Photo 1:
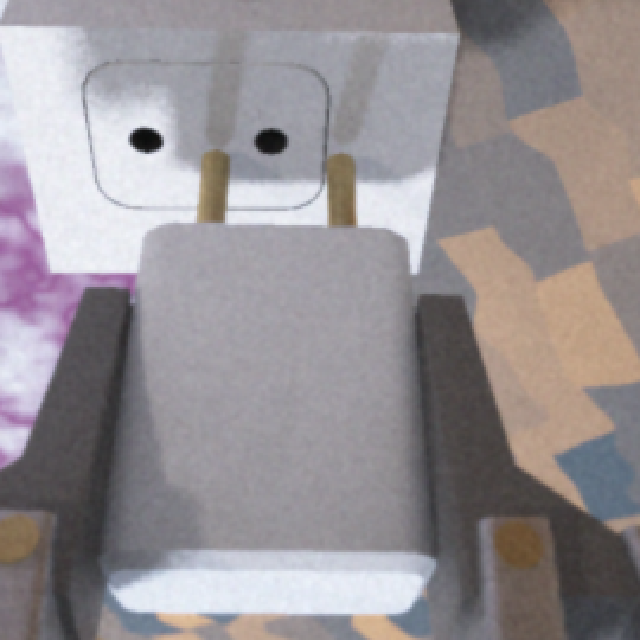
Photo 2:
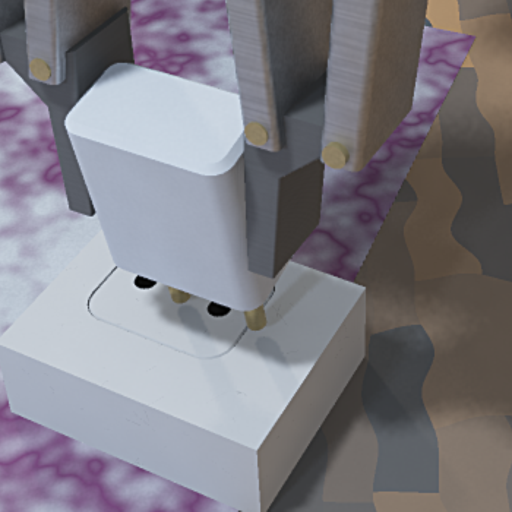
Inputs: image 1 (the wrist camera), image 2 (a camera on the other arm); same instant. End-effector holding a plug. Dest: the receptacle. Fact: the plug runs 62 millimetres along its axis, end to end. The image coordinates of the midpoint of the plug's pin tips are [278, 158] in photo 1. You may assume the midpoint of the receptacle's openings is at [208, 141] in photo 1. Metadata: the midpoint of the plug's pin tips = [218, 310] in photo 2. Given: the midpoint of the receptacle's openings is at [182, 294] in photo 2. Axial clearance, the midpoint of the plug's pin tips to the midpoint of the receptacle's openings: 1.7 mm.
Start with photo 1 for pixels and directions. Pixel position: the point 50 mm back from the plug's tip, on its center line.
[270, 483]

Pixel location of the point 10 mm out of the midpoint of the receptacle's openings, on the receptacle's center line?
[205, 185]

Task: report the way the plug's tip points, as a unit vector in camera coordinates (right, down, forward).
[0.00, -0.77, 0.63]

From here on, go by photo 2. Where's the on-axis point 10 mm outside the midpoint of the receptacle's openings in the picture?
[178, 261]

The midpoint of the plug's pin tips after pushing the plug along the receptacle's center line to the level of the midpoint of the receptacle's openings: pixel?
[219, 315]

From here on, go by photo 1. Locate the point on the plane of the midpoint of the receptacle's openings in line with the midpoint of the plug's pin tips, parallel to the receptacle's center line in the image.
[278, 151]

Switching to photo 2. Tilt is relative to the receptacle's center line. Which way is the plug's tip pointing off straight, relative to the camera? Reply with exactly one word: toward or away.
away

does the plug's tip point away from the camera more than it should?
yes

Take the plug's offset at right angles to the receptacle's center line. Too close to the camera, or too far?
Too close.

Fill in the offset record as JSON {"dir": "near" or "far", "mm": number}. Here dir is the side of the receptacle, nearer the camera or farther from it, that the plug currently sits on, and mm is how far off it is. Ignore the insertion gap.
{"dir": "near", "mm": 8}

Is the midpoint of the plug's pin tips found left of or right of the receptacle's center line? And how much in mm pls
right, 8 mm

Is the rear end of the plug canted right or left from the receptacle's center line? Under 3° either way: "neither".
left
